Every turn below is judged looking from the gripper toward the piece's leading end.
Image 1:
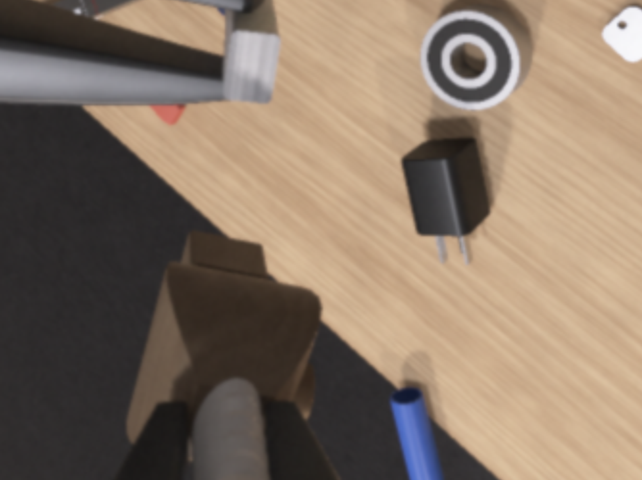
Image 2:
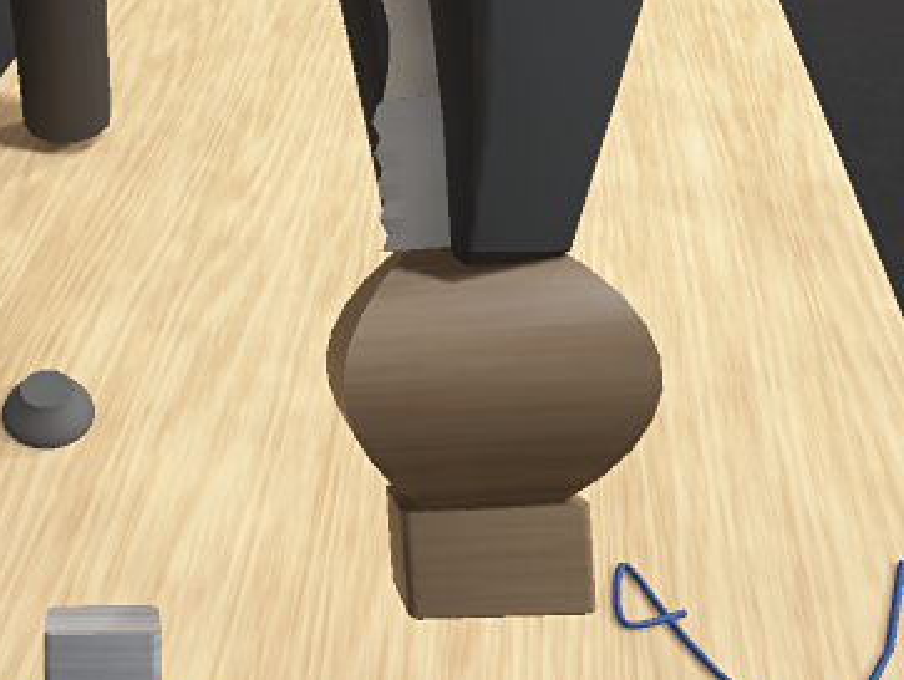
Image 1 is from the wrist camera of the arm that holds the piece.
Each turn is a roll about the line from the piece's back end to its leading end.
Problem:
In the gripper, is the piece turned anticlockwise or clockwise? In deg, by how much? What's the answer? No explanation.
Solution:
Clockwise, 15 deg
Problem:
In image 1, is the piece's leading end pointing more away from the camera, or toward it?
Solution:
Away
